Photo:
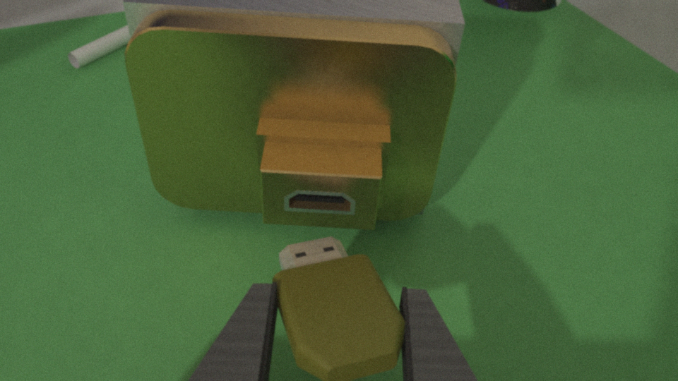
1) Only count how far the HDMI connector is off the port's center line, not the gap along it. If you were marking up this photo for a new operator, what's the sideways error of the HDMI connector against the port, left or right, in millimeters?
Left, 1.4 mm
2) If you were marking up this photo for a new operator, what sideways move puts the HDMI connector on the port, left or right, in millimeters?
Right, 1.4 mm
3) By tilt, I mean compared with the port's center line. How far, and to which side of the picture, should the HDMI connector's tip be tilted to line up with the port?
18° to the right
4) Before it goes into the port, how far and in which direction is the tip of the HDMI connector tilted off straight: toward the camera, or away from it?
12° away from the camera
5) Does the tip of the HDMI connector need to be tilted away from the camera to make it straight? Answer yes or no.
no
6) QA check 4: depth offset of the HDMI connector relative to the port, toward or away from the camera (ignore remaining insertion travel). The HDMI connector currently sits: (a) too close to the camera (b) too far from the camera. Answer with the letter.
b
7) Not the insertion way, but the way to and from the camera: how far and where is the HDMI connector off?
3.6 mm too far from the camera
